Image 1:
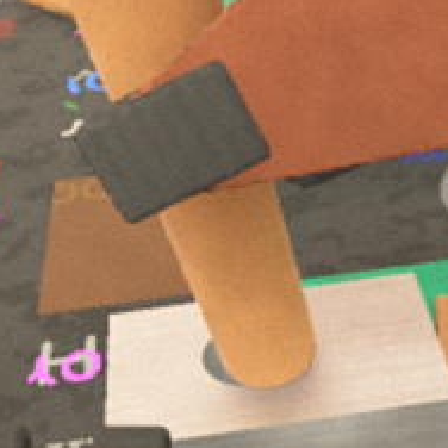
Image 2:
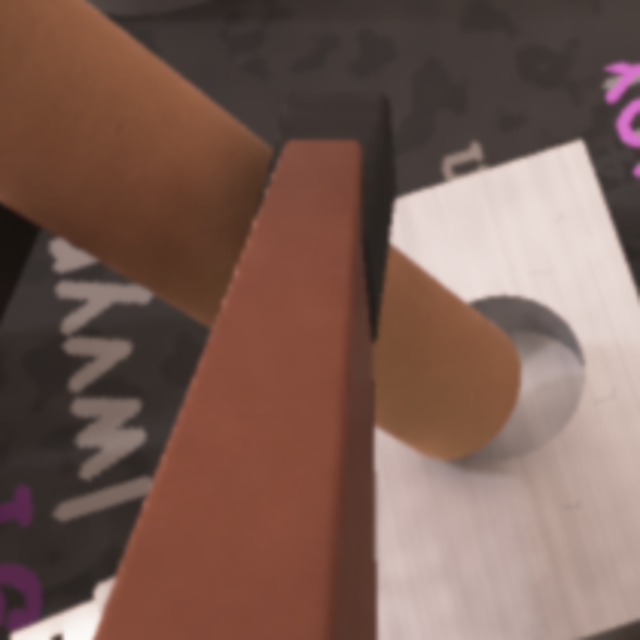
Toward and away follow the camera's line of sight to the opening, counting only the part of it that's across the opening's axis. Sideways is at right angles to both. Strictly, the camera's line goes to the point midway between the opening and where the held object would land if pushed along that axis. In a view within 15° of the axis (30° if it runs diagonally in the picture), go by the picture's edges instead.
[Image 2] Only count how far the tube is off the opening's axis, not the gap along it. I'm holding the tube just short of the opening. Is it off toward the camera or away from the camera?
It's off toward the camera.
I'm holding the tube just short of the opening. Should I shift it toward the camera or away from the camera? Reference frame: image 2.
I should shift it away from the camera.
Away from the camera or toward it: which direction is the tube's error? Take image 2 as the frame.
Toward the camera.
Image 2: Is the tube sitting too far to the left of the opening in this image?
Yes
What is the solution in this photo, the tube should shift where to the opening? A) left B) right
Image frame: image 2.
B
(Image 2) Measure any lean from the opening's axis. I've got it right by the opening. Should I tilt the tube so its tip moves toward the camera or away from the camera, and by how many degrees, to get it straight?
Tip away from the camera, 10°
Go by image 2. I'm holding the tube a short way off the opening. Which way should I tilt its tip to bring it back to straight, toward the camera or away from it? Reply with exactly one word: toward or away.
away
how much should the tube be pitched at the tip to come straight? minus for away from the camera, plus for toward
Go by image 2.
-10°
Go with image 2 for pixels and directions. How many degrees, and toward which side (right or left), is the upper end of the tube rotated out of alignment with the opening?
17° to the left
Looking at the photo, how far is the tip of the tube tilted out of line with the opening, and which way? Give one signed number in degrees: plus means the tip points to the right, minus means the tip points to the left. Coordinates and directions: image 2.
17°
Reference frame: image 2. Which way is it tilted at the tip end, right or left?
right
